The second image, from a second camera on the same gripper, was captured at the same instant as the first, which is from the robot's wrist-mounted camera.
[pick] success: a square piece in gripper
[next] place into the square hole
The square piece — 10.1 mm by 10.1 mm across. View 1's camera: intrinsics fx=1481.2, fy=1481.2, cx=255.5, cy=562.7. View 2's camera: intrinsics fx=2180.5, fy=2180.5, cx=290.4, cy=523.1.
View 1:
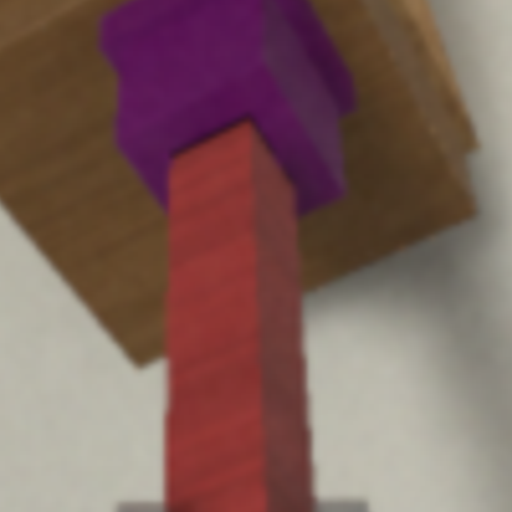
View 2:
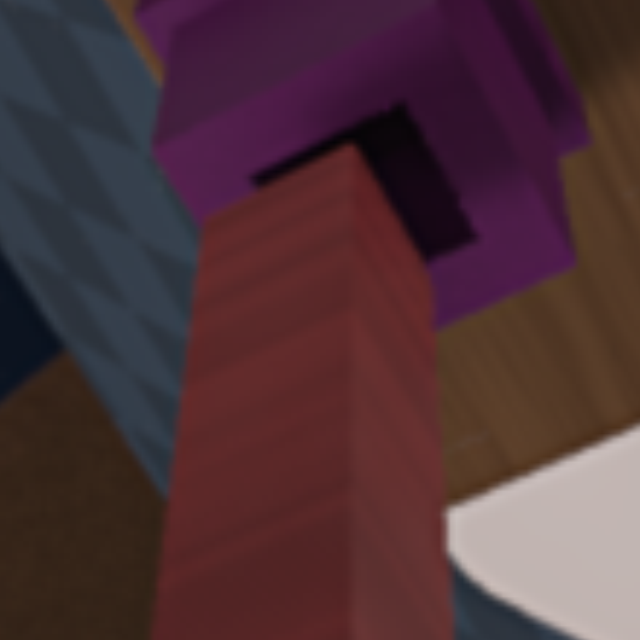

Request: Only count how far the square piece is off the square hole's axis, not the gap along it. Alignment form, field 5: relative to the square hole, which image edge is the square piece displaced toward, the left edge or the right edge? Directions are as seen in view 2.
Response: Left edge

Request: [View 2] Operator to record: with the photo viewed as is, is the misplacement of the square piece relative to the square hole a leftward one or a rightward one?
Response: Leftward
